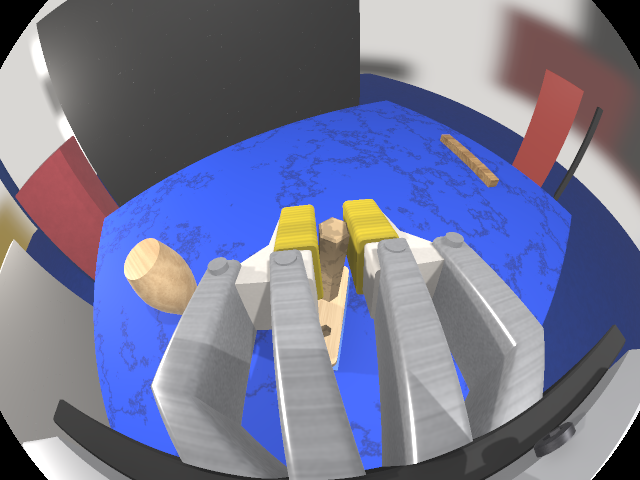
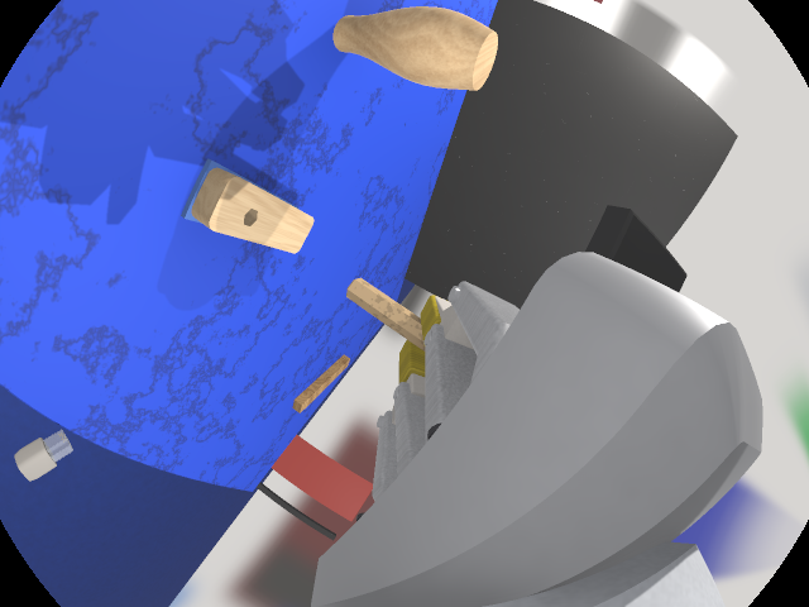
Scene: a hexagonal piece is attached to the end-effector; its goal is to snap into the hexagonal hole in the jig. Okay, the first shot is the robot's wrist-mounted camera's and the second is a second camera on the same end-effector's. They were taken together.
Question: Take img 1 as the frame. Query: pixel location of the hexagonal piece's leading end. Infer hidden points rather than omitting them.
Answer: (327, 292)
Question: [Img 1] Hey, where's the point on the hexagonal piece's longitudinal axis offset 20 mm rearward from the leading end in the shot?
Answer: (329, 272)
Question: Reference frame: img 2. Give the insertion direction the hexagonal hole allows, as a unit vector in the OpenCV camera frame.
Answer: [-0.86, -0.49, 0.15]
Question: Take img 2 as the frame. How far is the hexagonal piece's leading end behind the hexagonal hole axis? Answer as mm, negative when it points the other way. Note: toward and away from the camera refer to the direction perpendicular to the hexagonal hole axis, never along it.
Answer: 1.5
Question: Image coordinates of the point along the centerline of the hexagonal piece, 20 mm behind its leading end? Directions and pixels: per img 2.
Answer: (392, 313)
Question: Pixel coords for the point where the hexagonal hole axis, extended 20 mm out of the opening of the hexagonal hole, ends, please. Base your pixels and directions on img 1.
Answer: (323, 323)
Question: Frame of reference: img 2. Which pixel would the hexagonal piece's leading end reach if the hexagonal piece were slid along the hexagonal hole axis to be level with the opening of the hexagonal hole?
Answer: (248, 225)
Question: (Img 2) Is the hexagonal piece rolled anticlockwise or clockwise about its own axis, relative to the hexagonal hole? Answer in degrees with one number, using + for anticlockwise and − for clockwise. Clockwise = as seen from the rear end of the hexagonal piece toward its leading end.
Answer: 15
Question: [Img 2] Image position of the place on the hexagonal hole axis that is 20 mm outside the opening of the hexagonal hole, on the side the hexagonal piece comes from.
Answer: (276, 232)
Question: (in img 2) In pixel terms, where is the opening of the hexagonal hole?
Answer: (250, 217)
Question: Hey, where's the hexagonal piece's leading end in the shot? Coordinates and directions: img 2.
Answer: (352, 286)
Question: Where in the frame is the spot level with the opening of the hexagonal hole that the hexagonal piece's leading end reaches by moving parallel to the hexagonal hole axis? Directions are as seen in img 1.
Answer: (330, 330)
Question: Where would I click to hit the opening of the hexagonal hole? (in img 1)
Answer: (324, 330)
